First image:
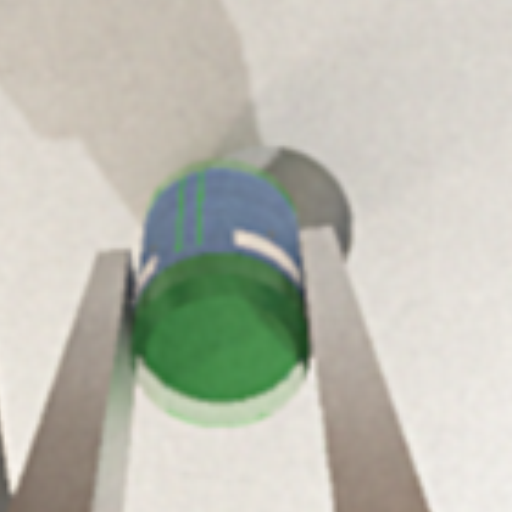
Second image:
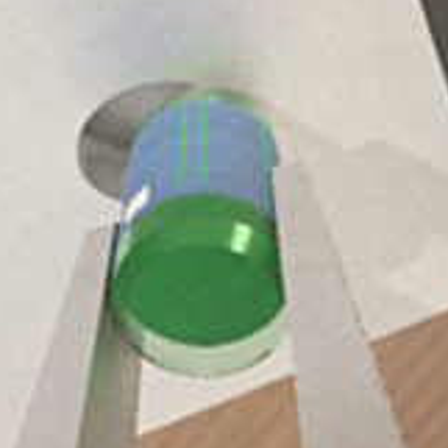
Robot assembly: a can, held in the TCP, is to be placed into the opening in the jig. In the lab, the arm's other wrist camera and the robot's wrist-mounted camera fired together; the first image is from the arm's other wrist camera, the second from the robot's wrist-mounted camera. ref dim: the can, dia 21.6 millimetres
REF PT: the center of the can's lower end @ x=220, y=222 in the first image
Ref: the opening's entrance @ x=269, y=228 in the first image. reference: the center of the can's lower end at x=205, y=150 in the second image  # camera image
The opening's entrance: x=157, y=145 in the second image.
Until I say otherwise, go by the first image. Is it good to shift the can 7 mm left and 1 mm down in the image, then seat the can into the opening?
No. That move goes the wrong way. Swing the can's rear end 6 degrees left and 15 degrees up in the image, pivoting on its leading end. Shift the can 7 mm right and 1 mm down in the image. Then guide it straight in.
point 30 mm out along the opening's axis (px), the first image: x=249, y=282
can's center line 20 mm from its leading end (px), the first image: x=220, y=293
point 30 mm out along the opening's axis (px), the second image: x=188, y=310
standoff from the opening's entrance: 3 mm
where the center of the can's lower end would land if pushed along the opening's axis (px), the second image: x=202, y=138
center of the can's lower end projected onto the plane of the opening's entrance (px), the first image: x=222, y=218
